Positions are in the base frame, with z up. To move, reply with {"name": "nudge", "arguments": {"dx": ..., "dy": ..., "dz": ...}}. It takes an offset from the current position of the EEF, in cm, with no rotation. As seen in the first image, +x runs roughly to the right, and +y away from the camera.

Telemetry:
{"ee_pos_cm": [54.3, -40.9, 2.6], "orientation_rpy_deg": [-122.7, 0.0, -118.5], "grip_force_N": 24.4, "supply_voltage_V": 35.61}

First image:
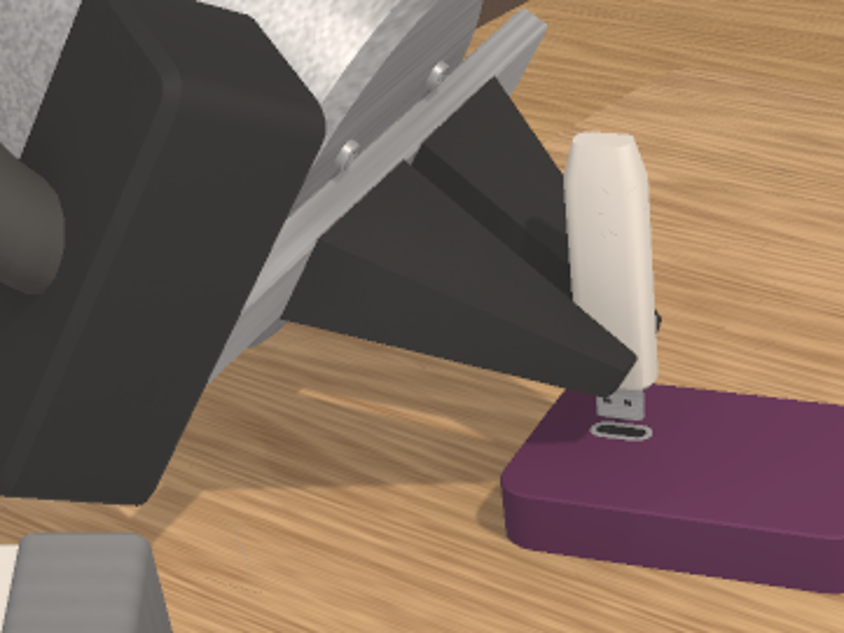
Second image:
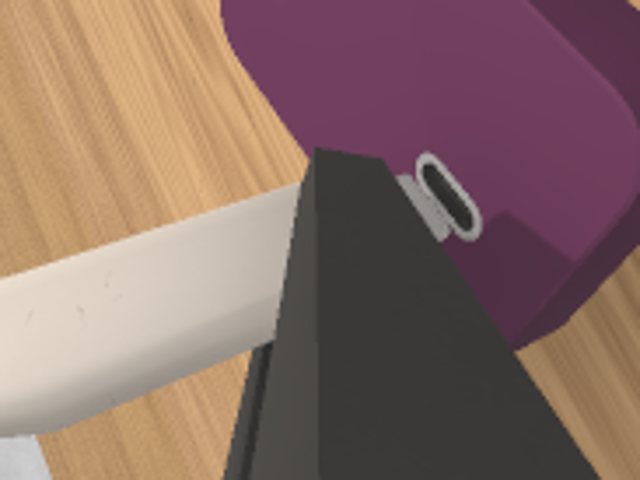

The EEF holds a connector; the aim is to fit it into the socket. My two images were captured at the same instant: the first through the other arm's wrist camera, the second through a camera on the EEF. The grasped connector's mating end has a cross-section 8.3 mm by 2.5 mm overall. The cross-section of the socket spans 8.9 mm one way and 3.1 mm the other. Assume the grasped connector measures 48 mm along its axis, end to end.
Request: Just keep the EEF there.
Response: {"name": "nudge", "arguments": {"dx": 0.0, "dy": 0.0, "dz": 0.0}}

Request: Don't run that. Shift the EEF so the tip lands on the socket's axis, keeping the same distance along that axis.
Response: {"name": "nudge", "arguments": {"dx": 0.0, "dy": 0.0, "dz": 0.0}}
